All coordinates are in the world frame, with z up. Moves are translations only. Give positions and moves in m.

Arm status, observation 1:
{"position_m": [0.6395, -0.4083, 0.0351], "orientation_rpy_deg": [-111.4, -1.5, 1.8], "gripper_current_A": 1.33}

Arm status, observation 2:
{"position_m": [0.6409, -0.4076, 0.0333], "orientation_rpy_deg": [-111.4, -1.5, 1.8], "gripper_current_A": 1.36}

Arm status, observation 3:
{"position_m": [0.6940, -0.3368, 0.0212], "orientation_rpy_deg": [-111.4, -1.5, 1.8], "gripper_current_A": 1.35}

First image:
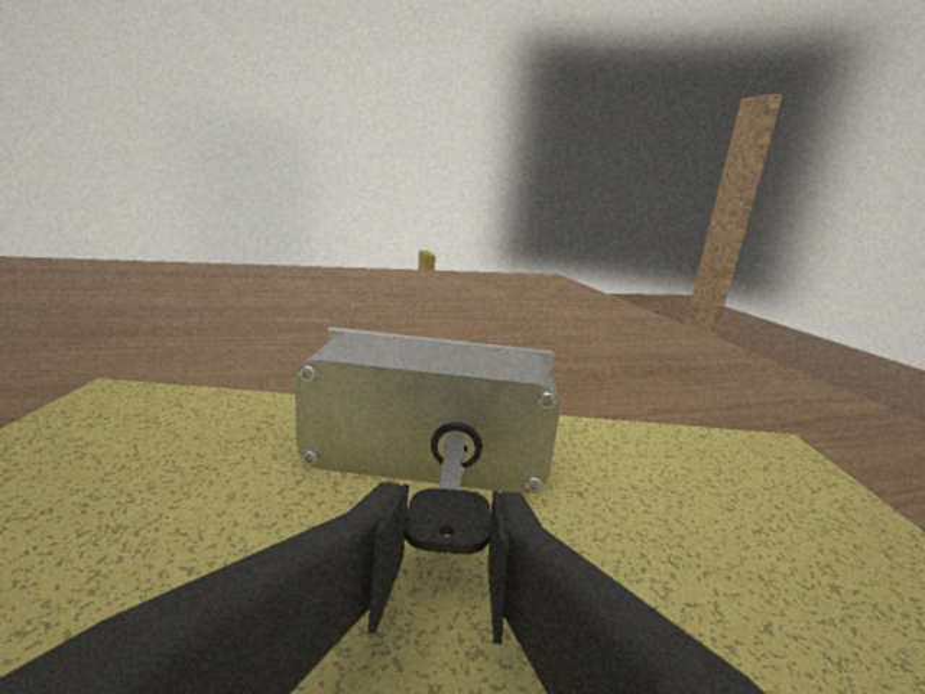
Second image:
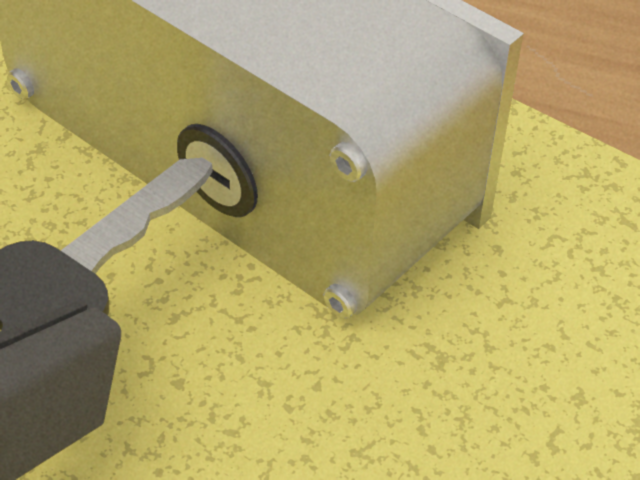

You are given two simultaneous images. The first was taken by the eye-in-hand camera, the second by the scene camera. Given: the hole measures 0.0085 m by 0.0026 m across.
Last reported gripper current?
1.35 A

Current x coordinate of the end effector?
0.6940 m
